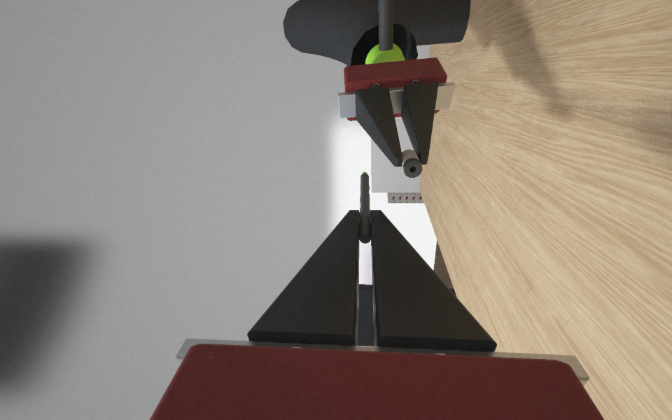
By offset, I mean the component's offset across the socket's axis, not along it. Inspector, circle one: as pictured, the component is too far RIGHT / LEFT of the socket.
Left
